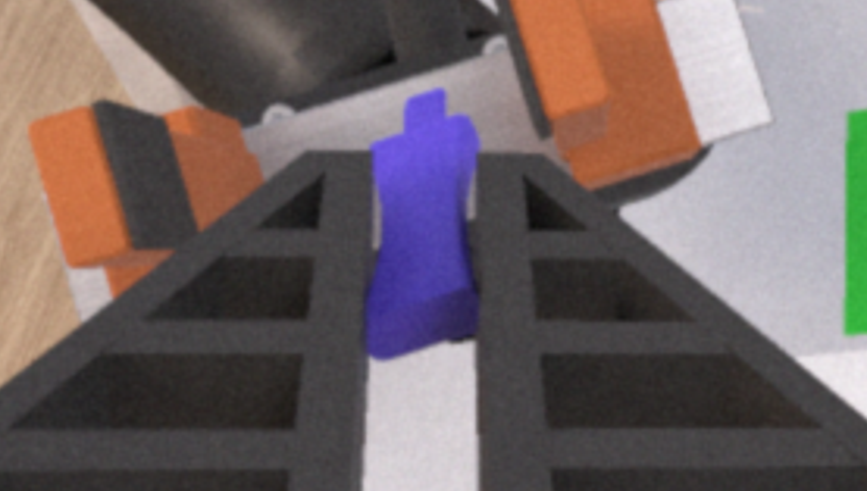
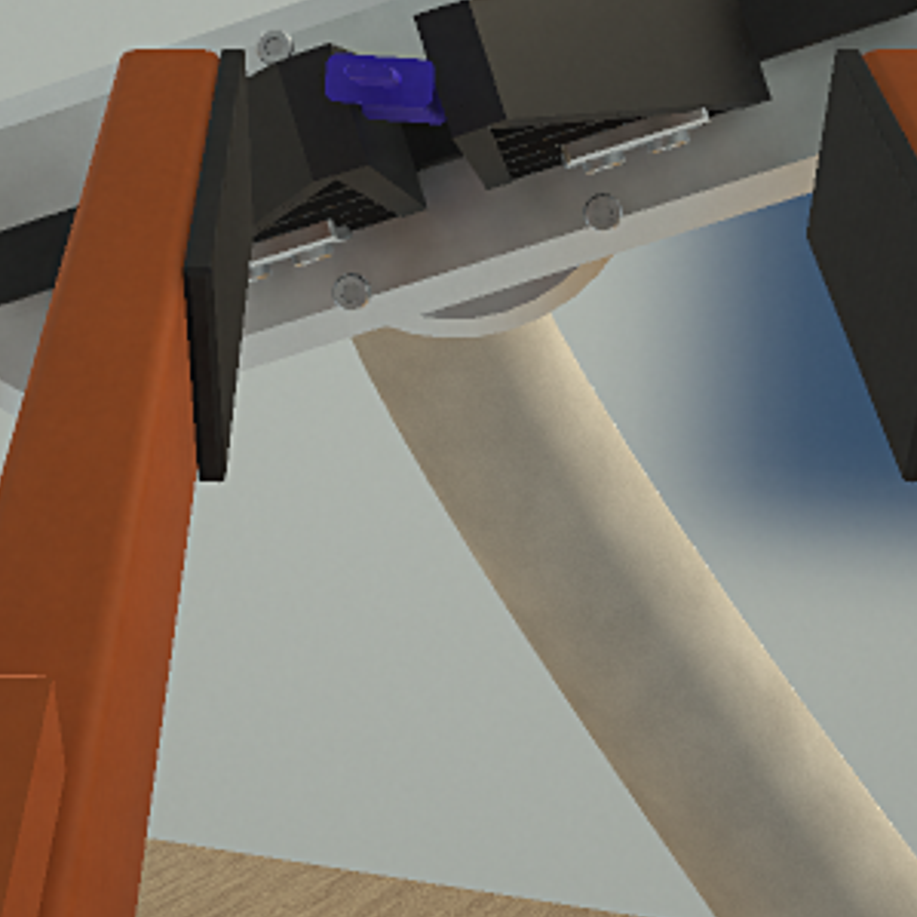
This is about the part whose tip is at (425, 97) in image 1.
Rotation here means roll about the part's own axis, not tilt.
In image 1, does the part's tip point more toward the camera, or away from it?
Away

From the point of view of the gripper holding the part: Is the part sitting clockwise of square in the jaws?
No

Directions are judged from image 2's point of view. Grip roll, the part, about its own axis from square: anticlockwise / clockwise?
Clockwise

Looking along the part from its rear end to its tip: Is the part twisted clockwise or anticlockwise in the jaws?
Anticlockwise
